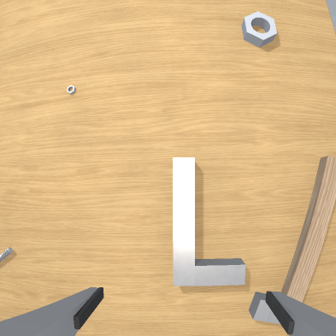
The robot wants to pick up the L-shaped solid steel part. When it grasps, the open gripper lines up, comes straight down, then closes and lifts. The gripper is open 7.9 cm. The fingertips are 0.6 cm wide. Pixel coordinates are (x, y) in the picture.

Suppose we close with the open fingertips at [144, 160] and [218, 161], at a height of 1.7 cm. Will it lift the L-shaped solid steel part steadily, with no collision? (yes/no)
no
